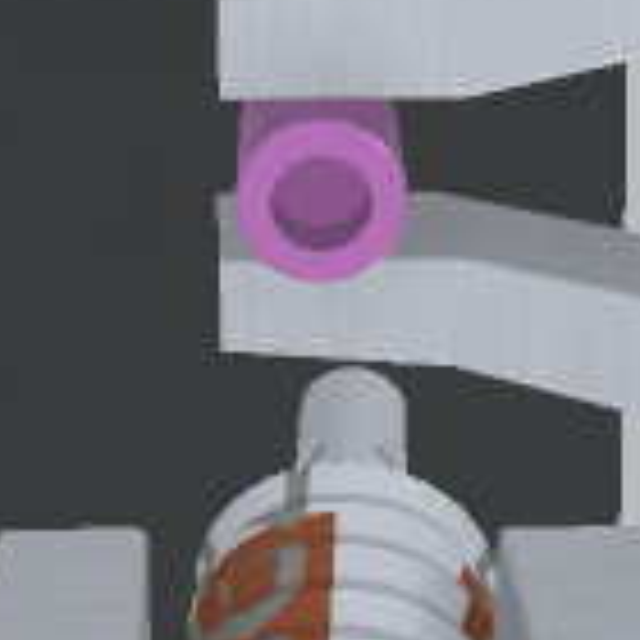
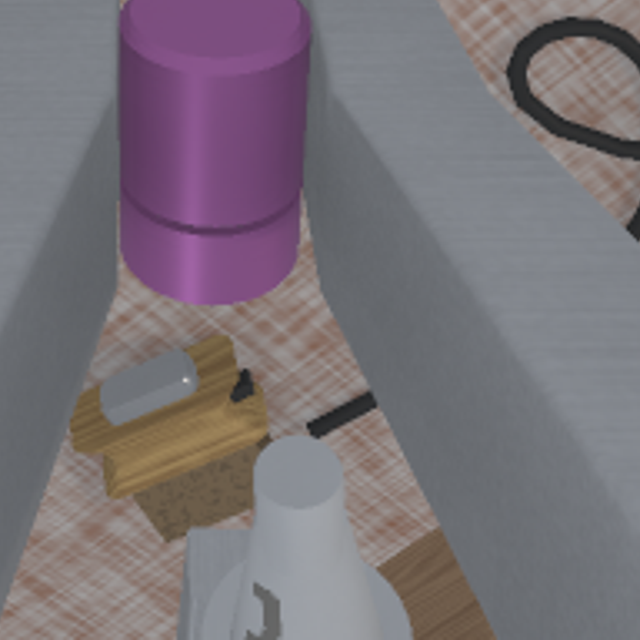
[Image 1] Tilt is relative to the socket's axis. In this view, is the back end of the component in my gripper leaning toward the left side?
Yes
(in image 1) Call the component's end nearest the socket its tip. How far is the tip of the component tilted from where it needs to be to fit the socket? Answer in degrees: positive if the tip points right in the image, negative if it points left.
+3°
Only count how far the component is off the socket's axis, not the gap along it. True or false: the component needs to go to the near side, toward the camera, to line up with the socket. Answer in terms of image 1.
True
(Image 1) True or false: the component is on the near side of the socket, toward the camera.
False
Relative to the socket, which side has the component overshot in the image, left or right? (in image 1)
Right
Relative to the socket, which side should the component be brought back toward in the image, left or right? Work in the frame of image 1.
Left
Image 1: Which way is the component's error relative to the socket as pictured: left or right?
Right
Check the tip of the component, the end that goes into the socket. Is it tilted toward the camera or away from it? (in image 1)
Toward the camera
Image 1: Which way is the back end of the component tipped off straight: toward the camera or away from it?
The back end is tipped away from the camera.
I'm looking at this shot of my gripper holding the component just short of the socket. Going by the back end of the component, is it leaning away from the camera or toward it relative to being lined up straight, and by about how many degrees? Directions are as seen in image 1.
Away from the camera, 5°
